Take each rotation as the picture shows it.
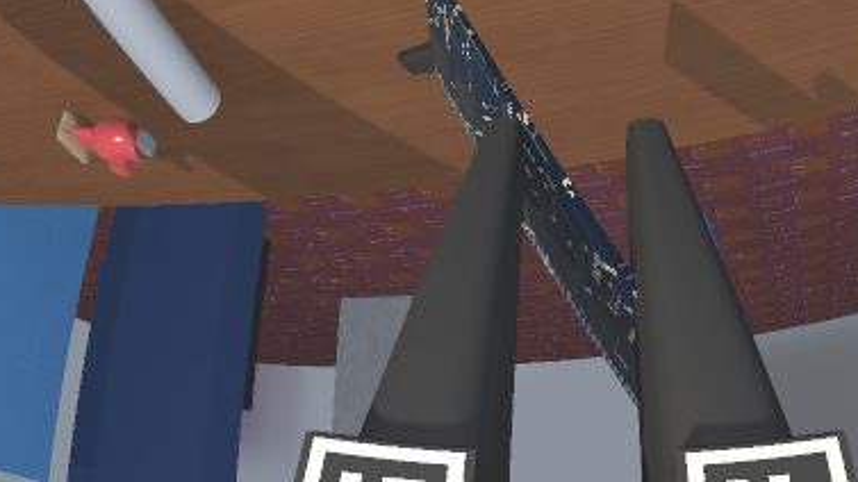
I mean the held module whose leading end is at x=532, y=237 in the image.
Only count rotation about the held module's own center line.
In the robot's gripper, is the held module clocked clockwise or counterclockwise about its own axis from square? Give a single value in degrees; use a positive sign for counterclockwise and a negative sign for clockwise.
30
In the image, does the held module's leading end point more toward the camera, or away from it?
Away
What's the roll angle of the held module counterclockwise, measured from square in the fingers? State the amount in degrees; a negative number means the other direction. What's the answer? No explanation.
30
